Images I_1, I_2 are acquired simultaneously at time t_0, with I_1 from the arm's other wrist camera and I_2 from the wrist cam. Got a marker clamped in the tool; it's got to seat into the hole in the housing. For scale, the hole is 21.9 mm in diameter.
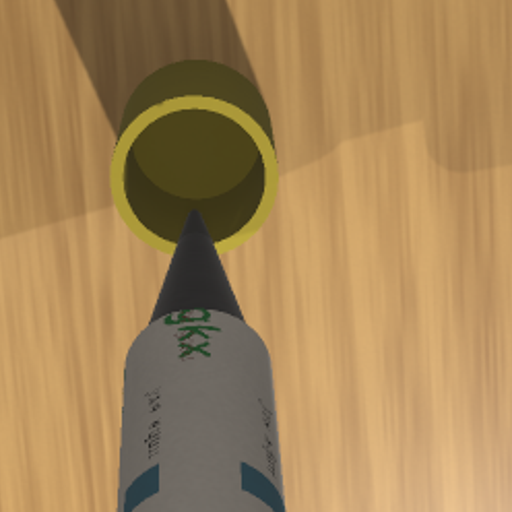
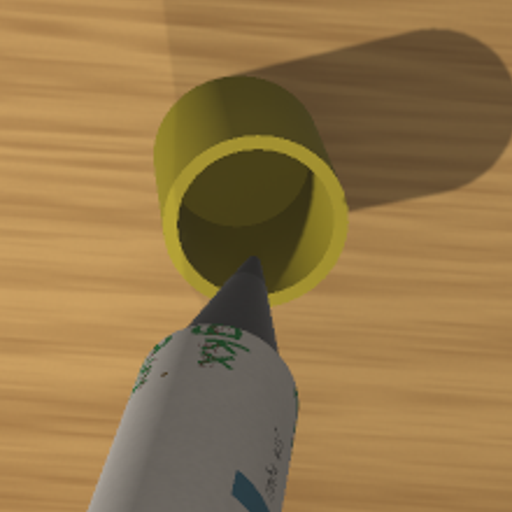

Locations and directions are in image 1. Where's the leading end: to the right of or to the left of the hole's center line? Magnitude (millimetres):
0.3 mm right
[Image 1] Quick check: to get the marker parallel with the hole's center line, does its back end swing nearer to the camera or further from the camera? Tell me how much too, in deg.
11° nearer
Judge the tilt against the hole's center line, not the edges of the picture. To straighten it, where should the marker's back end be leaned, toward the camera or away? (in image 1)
It should be leaned toward the camera.
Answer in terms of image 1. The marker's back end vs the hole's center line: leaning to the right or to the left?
right
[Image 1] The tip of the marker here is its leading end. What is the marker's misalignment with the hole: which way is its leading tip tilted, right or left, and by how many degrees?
Left, 2 degrees
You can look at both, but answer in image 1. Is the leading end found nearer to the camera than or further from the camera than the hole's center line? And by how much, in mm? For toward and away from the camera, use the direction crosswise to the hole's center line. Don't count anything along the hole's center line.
1.7 mm further
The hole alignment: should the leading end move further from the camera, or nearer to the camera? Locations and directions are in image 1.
nearer
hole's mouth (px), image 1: [194, 178]
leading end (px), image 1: [194, 215]
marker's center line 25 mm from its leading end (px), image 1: [196, 306]
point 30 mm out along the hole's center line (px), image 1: [191, 237]
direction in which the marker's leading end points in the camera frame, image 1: [-0.01, -0.45, 0.89]
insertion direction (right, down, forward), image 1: [0.01, -0.27, 0.96]
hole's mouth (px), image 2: [255, 223]
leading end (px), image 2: [253, 262]
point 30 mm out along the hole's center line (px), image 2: [280, 313]
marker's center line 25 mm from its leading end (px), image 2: [232, 341]
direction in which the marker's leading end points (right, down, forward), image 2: [0.22, -0.26, 0.94]
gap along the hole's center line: 14.0 mm
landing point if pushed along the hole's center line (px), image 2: [243, 222]
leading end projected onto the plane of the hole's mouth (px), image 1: [195, 188]
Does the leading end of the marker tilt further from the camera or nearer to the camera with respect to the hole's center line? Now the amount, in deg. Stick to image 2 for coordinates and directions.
4° further
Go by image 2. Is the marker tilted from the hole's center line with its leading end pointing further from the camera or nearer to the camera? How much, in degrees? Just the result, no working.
4° further
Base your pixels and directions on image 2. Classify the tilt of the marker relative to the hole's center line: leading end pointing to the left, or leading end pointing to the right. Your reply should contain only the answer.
right
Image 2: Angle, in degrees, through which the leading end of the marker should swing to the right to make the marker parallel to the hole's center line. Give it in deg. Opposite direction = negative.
-11
